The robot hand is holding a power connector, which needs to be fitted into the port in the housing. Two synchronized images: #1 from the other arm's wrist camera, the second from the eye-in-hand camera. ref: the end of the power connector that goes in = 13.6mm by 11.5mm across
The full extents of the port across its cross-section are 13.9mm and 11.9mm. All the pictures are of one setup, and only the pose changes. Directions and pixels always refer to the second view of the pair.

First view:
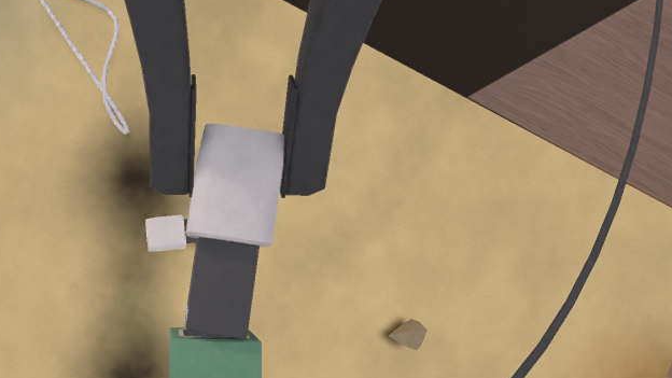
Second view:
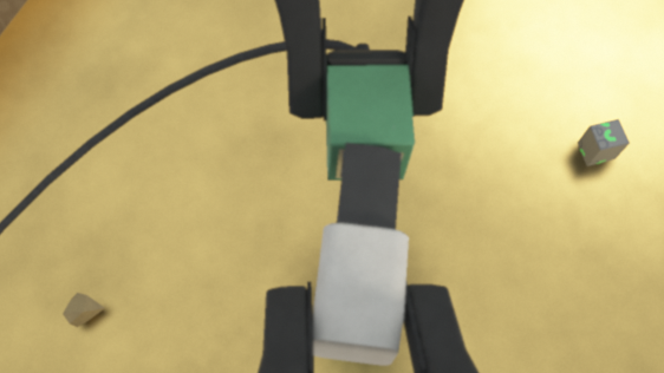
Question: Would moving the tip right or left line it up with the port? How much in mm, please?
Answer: 0.5 mm left

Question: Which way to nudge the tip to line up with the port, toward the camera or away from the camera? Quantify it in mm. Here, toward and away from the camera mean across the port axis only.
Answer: 5.0 mm away

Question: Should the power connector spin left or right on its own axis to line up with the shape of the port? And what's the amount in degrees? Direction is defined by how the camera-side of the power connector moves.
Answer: 0°
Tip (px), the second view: (371, 158)
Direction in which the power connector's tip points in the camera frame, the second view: [0.12, -0.87, 0.48]
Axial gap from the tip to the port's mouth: 1.0 mm

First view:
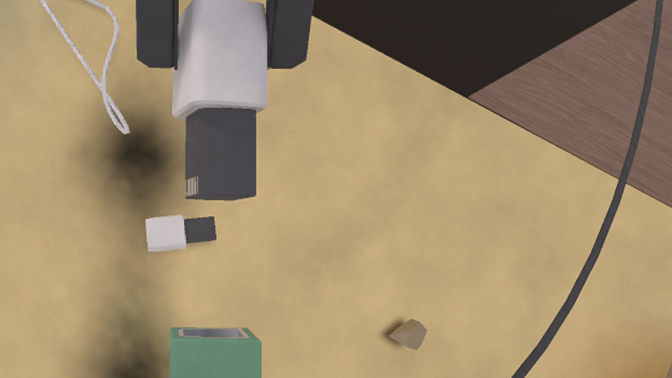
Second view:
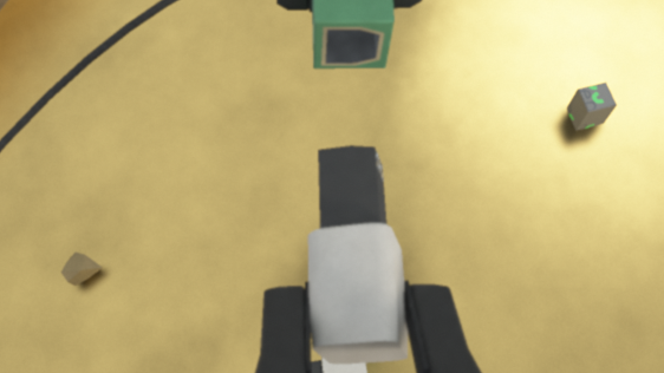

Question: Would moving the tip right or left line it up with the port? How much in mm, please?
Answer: 1.3 mm right

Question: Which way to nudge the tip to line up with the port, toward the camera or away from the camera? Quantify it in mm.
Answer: 1.0 mm toward

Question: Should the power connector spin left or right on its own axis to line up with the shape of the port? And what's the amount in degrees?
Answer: 15° right
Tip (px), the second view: (351, 159)
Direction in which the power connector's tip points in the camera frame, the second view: [-0.02, -0.86, 0.51]
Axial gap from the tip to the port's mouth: 27.7 mm
